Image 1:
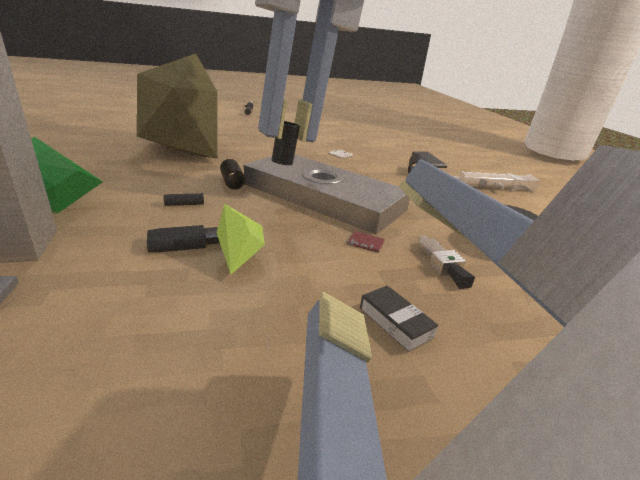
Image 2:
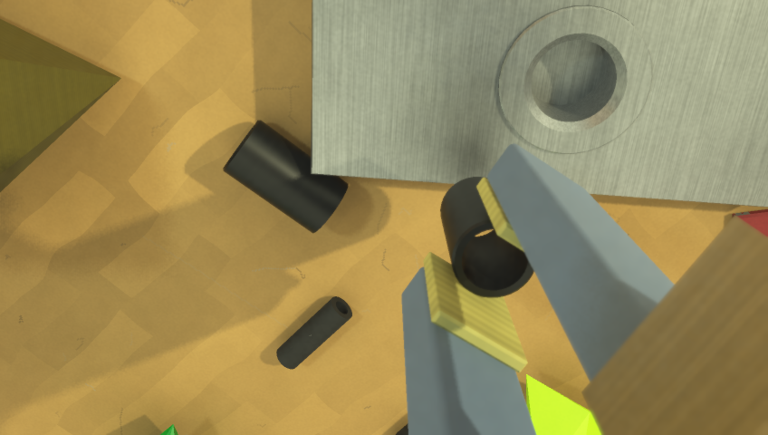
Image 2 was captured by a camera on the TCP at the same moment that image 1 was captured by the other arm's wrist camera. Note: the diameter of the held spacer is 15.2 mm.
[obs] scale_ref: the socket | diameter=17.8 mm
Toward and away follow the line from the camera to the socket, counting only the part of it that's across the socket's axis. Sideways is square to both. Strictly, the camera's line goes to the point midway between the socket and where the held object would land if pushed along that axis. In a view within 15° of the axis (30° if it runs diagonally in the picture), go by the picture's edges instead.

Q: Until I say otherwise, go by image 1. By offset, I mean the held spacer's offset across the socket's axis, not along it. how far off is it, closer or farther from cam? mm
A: closer, 11 mm

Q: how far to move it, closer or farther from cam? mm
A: farther, 11 mm

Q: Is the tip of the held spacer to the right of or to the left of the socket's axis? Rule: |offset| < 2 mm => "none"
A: Left

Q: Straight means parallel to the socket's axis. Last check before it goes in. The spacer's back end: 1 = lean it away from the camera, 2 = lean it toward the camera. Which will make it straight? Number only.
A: 2

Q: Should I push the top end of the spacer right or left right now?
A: Left

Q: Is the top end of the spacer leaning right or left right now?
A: Right

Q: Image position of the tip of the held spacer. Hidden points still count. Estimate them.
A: x=282, y=162

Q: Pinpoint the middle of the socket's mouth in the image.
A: x=323, y=174

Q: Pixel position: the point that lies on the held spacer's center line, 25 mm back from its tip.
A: x=288, y=125

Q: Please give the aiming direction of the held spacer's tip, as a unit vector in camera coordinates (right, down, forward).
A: [-0.21, 0.89, 0.41]

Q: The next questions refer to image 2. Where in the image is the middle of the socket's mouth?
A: x=575, y=84

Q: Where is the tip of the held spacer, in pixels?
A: x=475, y=210

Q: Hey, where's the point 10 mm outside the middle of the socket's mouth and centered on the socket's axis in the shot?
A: x=585, y=99

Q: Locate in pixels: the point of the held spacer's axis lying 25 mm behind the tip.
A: x=493, y=256

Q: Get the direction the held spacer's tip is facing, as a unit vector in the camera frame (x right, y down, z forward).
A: [0.00, -0.34, 0.94]

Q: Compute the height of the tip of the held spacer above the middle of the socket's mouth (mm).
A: 11 mm

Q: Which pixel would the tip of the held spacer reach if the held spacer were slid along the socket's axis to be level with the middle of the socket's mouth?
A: x=472, y=189

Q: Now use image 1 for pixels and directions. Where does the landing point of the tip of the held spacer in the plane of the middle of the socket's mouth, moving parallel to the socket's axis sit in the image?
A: x=281, y=176

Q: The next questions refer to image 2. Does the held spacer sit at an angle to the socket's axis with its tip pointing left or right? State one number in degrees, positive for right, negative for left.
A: -6
